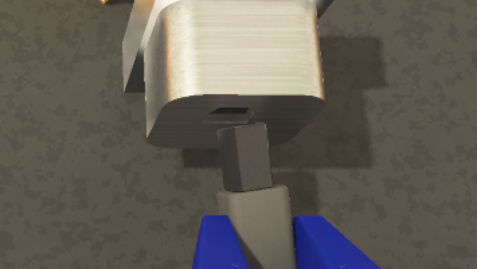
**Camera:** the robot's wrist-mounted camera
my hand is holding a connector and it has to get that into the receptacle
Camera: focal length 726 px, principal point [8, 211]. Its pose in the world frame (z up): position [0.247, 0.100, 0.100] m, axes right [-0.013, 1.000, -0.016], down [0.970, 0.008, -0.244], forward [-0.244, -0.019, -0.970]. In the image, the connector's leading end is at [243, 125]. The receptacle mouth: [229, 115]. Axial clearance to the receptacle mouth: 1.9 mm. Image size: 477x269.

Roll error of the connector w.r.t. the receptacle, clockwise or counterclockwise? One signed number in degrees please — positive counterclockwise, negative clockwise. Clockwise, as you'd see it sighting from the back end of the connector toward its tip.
0
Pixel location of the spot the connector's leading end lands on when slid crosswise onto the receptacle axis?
[230, 125]
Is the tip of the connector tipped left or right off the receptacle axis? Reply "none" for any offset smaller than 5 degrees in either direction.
none
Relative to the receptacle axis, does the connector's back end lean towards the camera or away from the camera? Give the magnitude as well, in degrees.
Away, 22 degrees
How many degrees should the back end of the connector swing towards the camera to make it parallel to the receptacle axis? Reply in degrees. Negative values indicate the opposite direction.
22
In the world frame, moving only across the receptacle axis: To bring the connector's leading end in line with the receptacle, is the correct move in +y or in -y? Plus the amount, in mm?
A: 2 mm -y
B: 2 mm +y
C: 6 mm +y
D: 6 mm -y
A
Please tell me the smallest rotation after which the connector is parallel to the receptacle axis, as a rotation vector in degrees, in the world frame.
[0, -20, -10]
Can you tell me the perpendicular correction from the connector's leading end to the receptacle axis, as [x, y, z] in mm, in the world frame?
[0.0, -2.5, 0.4]
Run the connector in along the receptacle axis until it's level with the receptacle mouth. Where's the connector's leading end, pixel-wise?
[242, 116]
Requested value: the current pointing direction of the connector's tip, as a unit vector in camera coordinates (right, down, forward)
[-0.16, -0.98, -0.10]
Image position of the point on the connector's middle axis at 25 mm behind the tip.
[259, 255]
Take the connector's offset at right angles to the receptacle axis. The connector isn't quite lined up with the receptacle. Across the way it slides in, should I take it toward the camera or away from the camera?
toward
